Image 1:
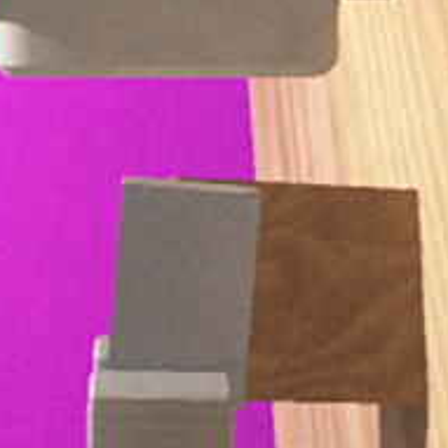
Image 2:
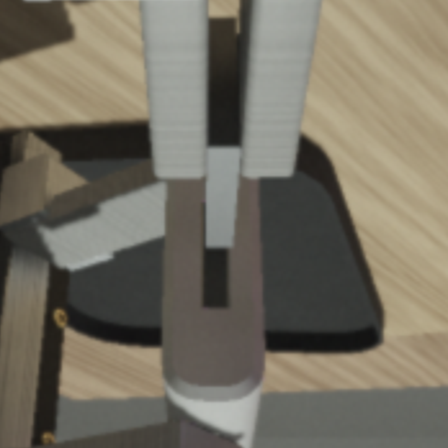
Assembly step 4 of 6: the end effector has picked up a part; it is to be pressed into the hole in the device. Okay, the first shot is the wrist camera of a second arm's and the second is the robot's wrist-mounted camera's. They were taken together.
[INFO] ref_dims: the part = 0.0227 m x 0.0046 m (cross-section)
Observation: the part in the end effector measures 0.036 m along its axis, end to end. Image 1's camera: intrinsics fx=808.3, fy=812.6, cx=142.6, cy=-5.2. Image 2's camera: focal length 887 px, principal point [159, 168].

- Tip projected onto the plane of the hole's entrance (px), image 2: [216, 238]
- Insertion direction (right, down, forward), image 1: [0.00, -1.00, -0.04]
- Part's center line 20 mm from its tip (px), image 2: [220, 133]
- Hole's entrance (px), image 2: [215, 252]
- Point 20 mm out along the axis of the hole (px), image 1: [172, 192]
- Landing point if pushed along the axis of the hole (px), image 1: [191, 70]
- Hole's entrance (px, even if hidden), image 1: [172, 70]
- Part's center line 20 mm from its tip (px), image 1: [180, 304]
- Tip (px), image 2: [218, 189]
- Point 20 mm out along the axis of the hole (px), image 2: [217, 200]
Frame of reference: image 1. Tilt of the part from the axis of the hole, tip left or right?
Right
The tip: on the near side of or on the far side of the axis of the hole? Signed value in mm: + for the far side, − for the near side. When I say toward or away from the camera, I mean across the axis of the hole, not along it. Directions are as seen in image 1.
0.4
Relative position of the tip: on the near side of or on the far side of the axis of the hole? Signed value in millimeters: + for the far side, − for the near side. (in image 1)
0.4
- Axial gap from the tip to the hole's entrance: 18.8 mm
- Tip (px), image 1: [190, 185]
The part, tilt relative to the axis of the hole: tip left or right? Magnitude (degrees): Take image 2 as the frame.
Left, 0.2 degrees
